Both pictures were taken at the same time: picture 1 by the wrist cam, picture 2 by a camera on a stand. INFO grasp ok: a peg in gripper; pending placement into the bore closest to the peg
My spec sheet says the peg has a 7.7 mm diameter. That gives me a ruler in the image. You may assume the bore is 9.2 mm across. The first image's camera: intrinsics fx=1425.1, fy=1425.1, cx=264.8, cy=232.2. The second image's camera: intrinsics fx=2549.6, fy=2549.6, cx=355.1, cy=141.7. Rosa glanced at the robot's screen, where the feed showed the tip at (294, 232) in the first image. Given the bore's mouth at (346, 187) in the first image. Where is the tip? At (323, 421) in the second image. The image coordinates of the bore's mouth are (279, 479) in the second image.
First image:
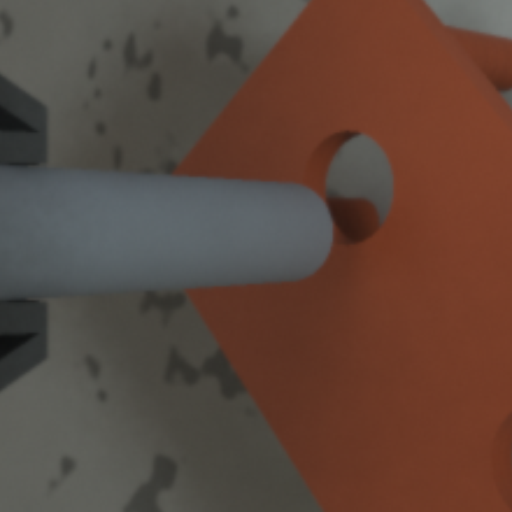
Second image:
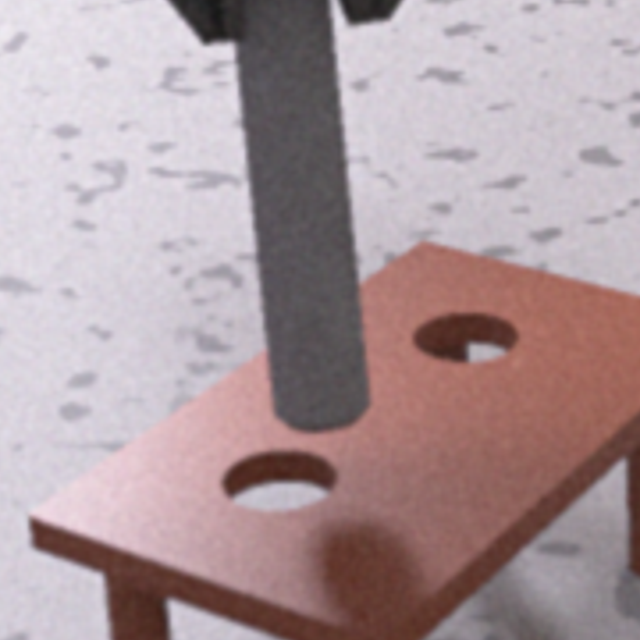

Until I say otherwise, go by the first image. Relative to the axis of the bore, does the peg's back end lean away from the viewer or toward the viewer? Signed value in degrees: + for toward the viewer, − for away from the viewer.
12
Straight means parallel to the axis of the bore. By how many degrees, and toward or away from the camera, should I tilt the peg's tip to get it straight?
12 degrees, toward the camera.
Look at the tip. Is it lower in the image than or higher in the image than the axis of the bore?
Lower
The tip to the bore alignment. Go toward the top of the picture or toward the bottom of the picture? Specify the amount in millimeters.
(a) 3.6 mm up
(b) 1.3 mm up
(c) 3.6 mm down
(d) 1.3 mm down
a
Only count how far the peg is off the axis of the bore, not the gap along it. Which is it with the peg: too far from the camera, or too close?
Too far from the camera, 1.1 mm.
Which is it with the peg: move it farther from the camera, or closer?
Move it closer to the camera, 1.1 mm.
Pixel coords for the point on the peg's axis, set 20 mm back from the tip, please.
(157, 232)
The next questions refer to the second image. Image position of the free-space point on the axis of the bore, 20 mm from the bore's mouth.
(263, 250)
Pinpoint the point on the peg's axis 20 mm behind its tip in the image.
(297, 171)
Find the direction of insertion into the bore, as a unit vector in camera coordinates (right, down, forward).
[0.05, 0.92, 0.40]
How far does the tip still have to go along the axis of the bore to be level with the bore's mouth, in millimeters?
5.2 mm
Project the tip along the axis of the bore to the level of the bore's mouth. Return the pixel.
(327, 479)
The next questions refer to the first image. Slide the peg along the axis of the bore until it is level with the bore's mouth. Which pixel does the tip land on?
(334, 232)
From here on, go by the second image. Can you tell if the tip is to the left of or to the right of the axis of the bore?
Right
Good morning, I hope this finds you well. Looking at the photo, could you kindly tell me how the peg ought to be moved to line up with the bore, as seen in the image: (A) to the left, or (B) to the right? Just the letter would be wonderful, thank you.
A
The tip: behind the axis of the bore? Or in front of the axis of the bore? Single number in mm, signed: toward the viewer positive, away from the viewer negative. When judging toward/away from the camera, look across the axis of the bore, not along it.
0.5
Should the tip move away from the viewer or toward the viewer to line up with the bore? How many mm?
0.5 mm away
